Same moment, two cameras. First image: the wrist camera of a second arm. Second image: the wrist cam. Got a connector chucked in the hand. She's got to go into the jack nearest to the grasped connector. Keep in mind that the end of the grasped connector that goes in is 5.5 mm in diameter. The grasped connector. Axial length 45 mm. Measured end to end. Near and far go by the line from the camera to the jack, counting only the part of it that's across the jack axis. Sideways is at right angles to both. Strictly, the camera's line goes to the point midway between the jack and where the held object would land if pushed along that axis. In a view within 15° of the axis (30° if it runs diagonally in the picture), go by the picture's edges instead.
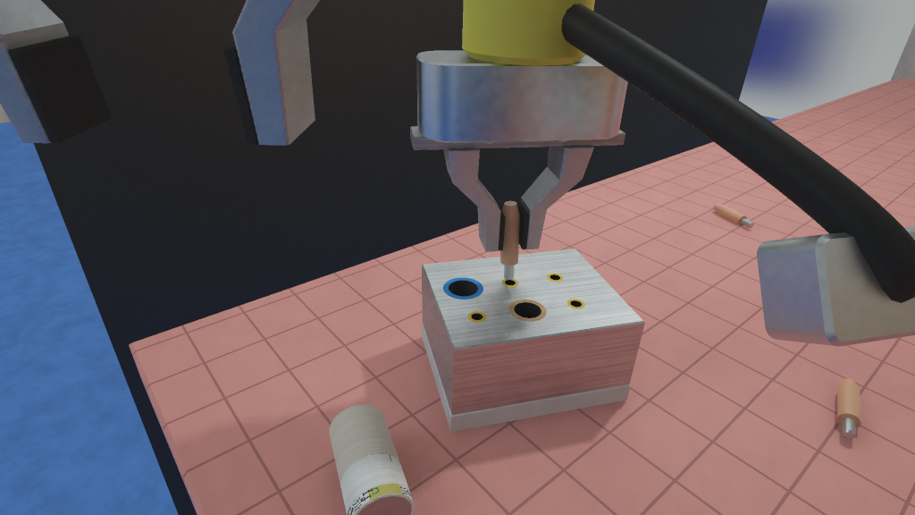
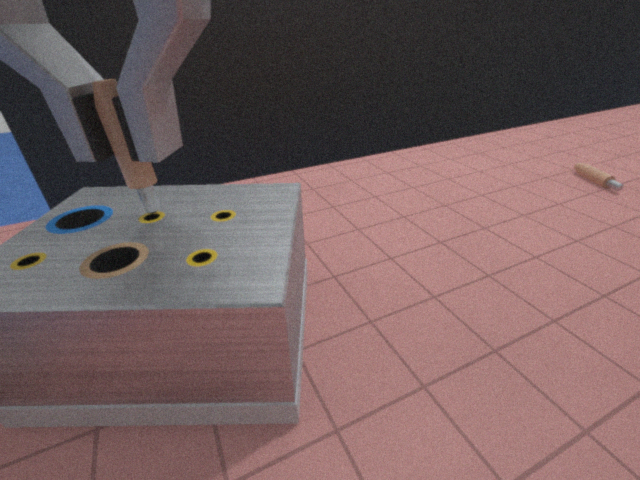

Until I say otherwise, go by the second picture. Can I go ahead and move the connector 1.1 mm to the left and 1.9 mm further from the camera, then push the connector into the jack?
No. That move goes the wrong way. Swing the connector's back end 2° to the right and 2° nearer to the camera, pivoting on its tip. Shift the connector 1.1 mm to the left and 1.9 mm nearer to the camera. Then slide it straight in.
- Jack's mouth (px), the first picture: (510, 282)
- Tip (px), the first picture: (508, 278)
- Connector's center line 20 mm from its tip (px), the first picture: (509, 246)
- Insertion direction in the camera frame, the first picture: [-0.02, 0.87, 0.49]
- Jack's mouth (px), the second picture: (151, 217)
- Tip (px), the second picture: (153, 211)
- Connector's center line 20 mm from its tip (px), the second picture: (133, 159)
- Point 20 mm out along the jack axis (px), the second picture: (134, 165)
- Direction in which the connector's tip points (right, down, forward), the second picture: [0.08, 0.85, 0.52]
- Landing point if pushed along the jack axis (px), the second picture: (154, 214)
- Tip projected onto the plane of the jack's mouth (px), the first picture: (508, 280)
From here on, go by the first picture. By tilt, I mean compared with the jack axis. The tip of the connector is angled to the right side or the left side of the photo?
It is angled to the right side.
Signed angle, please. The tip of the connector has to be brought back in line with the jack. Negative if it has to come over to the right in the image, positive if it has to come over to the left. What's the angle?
3°
